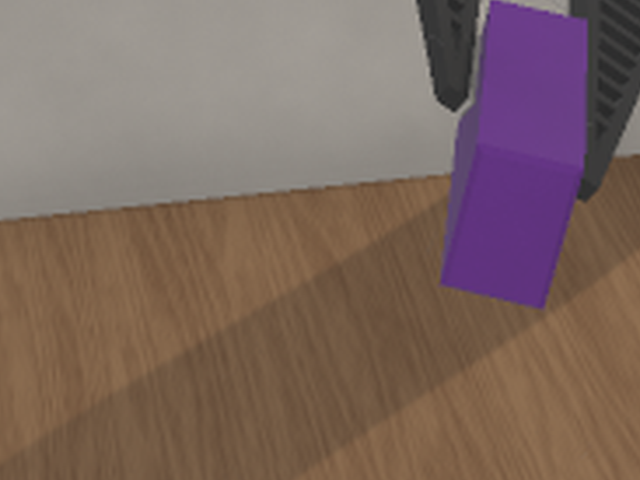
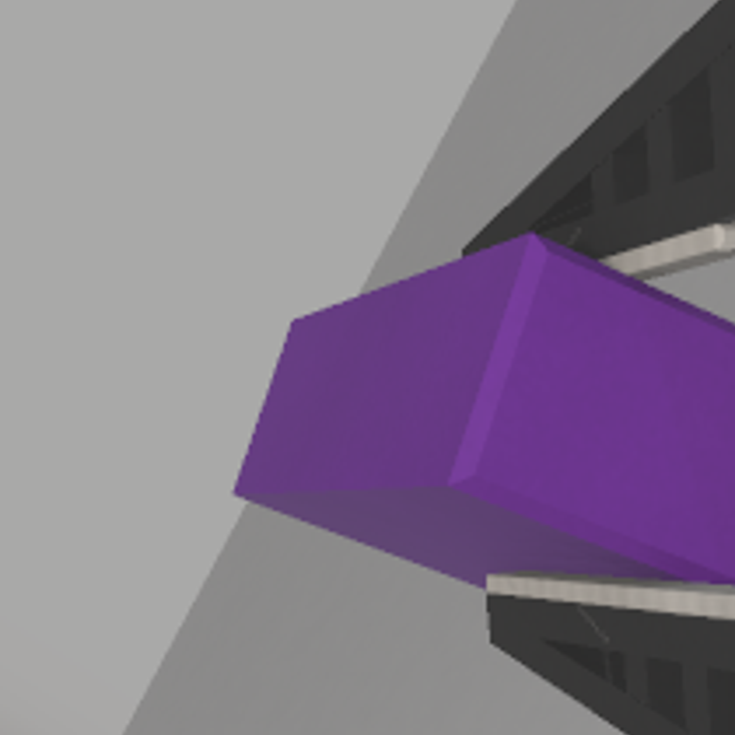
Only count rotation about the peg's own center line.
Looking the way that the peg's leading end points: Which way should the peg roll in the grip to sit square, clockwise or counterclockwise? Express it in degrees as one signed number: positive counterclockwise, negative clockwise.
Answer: 24
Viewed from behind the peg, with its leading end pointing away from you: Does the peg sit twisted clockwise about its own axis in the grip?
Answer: Yes
